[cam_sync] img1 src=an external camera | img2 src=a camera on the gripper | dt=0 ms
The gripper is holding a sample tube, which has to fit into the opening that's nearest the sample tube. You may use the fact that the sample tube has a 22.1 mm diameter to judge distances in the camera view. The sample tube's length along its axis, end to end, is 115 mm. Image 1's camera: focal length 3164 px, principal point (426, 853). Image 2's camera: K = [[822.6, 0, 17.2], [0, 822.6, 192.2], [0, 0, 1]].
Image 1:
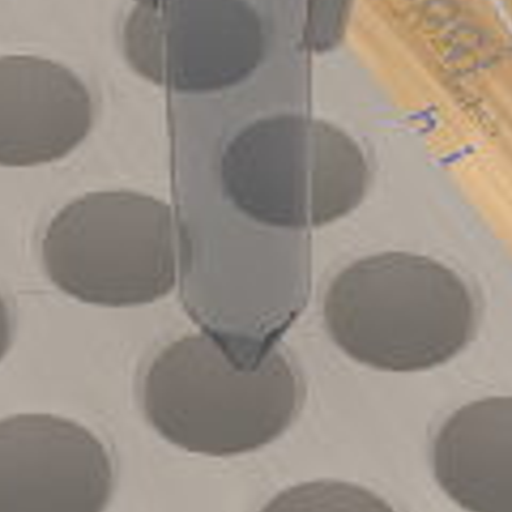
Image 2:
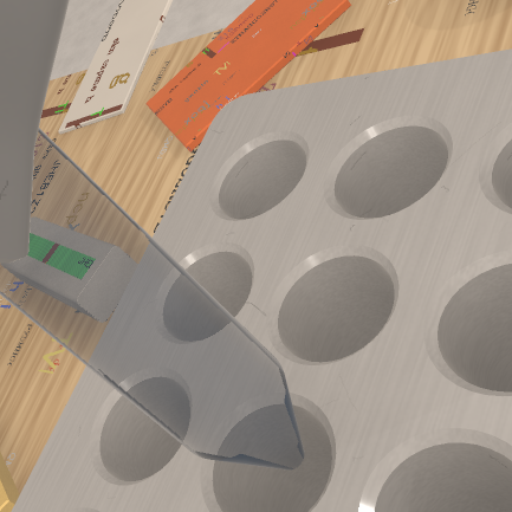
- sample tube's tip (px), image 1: (245, 359)
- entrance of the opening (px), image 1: (220, 385)
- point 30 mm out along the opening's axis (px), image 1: (220, 270)
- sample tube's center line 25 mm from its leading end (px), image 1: (243, 261)
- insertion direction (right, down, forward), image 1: [-0.06, 0.48, 0.87]
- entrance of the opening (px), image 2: (264, 460)
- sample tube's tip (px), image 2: (290, 456)
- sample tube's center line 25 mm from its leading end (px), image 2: (211, 385)
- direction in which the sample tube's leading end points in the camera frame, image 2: [0.68, 0.61, 0.41]
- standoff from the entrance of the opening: 1.2 mm
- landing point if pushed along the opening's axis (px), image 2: (294, 459)
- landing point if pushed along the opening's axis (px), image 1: (245, 363)

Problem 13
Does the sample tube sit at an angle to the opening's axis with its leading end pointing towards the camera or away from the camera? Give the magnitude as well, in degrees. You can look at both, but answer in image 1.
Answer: 1 degree towards

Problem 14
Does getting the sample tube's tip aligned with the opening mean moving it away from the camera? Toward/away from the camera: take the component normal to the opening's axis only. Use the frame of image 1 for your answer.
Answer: no

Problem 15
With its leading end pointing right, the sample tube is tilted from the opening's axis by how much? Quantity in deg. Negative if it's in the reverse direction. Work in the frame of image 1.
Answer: 1

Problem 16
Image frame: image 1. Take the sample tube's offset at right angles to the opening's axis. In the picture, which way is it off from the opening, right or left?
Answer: right

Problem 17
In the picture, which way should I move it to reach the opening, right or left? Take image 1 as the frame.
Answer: left

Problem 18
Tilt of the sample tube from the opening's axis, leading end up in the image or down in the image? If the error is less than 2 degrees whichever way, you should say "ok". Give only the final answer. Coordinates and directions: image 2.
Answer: ok
